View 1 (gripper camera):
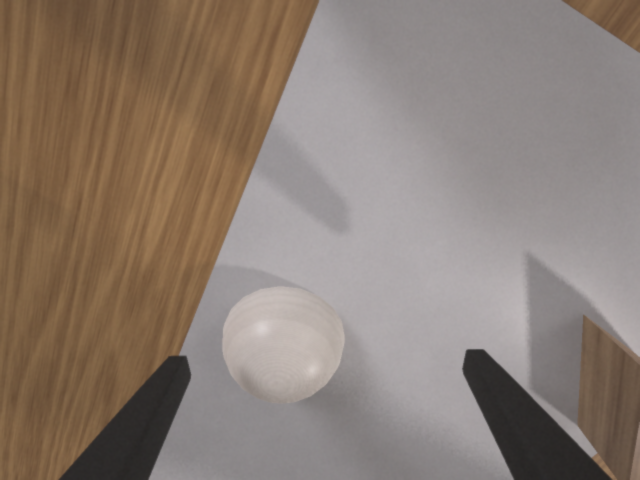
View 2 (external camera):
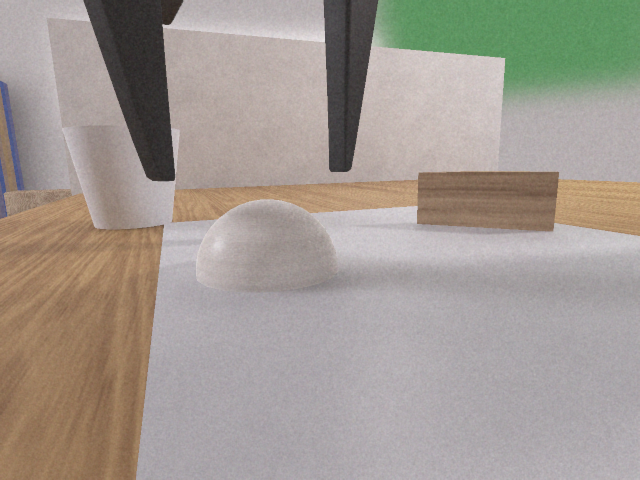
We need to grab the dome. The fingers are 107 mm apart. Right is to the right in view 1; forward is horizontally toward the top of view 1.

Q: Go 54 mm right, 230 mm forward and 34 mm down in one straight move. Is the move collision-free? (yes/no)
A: no
